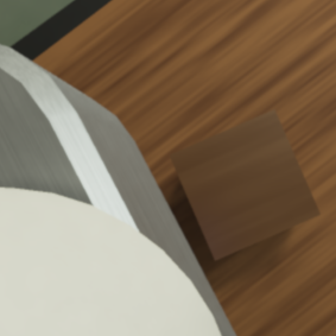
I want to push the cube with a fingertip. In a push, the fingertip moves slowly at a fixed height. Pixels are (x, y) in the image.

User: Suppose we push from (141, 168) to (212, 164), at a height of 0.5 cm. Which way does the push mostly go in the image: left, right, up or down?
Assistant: right

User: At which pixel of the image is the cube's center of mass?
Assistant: (245, 186)

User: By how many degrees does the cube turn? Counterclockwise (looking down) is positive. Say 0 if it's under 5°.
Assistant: -16
